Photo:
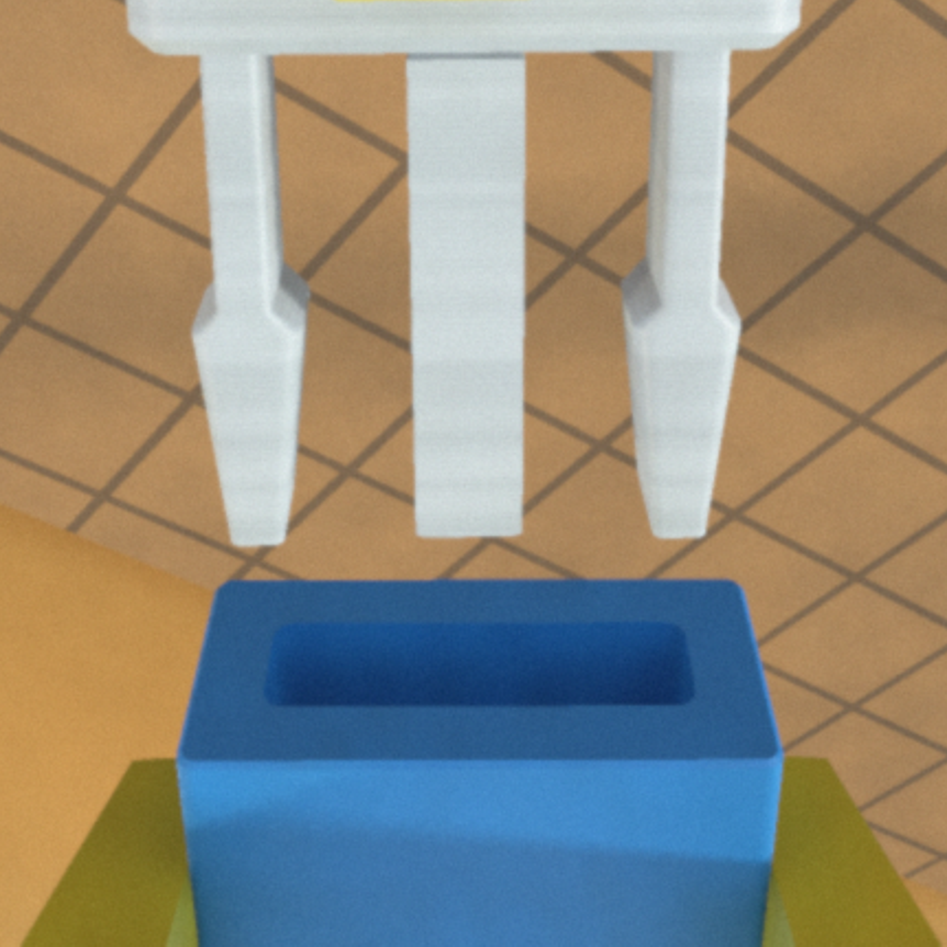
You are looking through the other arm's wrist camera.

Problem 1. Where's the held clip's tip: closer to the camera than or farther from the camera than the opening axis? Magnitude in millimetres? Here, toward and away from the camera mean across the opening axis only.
12 mm closer
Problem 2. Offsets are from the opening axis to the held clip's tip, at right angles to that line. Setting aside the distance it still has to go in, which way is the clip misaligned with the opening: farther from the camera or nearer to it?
Nearer
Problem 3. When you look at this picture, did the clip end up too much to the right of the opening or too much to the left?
left
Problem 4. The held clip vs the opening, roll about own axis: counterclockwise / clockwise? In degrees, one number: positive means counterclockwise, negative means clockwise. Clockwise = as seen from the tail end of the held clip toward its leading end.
1
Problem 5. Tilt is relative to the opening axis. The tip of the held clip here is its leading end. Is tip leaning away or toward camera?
toward
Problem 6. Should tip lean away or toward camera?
away
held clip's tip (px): (467, 505)
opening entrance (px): (479, 662)
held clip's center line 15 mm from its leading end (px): (466, 269)
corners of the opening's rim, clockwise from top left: (275, 623), (683, 622), (698, 705), (260, 706)
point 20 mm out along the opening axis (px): (478, 432)
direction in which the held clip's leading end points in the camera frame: [0.00, 0.95, 0.32]
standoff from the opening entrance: 23 mm
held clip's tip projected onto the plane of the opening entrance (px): (469, 794)
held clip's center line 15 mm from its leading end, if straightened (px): (466, 281)
